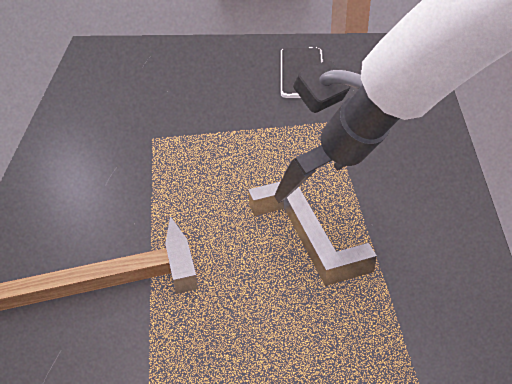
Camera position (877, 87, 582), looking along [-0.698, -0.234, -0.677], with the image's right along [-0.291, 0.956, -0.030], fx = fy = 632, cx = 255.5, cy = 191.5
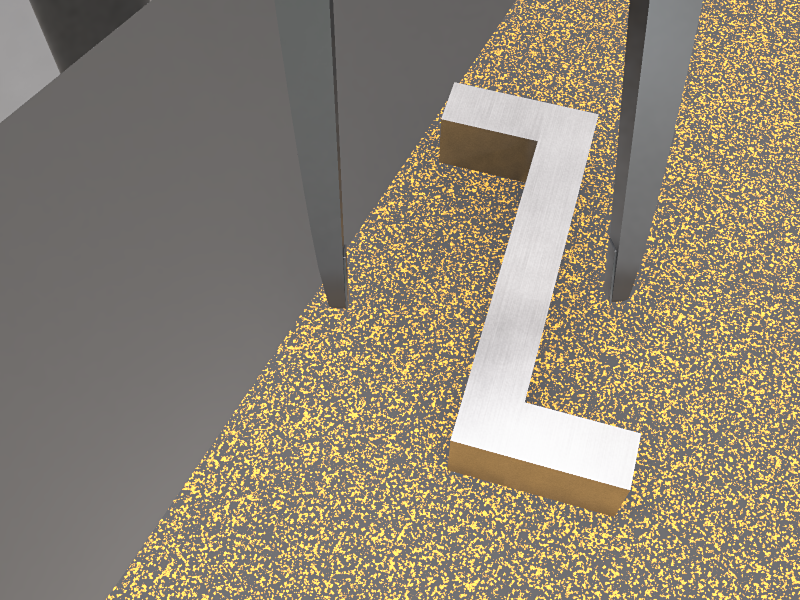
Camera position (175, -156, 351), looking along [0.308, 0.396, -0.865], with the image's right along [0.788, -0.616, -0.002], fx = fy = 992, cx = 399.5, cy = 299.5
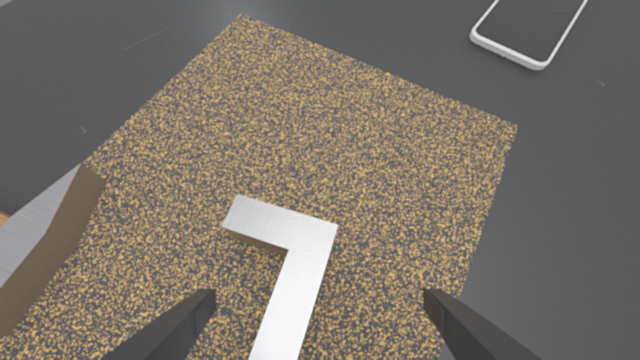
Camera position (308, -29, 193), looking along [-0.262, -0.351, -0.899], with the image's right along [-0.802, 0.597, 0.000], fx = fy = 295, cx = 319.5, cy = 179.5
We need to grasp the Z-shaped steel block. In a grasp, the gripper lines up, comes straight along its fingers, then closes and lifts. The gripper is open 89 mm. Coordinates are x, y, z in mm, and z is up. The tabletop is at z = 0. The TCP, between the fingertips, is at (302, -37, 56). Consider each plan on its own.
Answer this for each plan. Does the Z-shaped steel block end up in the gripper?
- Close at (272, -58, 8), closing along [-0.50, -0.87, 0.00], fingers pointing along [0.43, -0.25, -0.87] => No.
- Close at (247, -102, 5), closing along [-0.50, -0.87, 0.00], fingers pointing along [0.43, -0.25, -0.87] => No.
